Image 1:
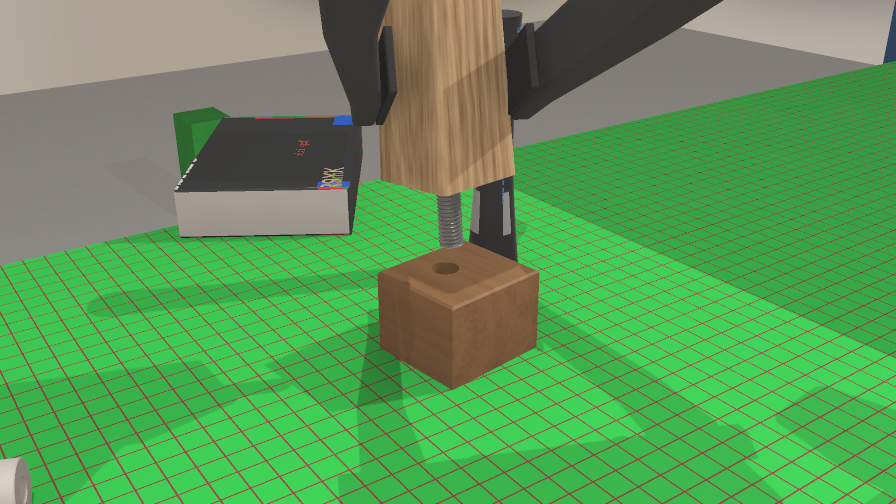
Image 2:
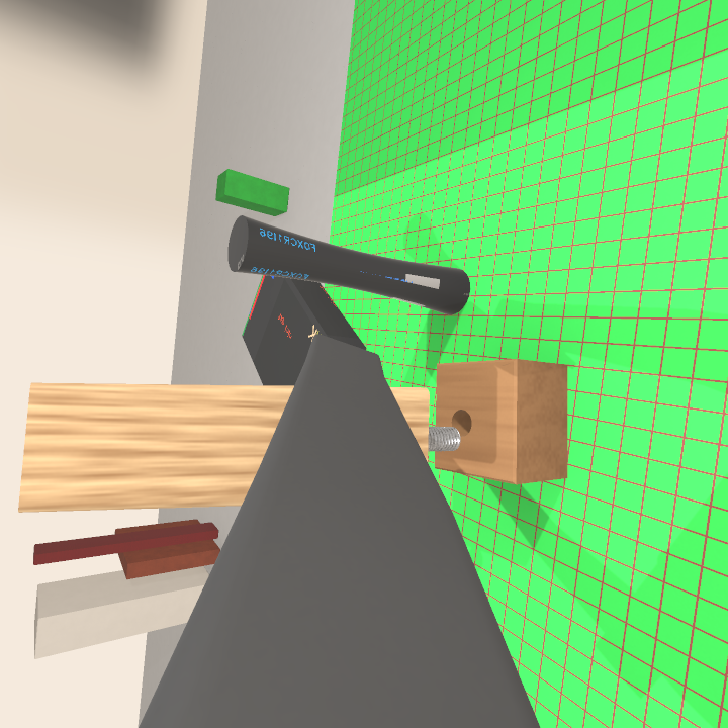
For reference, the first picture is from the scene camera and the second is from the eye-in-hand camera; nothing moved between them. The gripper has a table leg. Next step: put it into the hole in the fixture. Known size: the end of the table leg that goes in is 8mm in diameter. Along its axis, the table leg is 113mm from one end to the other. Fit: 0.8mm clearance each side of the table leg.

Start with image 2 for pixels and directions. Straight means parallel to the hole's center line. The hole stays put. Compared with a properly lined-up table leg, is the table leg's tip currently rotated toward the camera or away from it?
The tip is rotated 5° toward the camera.
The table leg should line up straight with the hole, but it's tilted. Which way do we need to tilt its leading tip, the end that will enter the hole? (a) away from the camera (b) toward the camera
a
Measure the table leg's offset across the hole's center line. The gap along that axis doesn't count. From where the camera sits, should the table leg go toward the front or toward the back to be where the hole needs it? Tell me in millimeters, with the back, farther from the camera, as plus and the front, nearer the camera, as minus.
+8 mm
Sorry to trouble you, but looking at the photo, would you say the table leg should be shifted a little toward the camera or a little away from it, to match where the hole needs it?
away
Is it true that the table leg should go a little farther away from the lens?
Yes
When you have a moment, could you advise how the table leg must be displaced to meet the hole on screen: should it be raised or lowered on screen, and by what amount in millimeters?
Raised, 5 mm
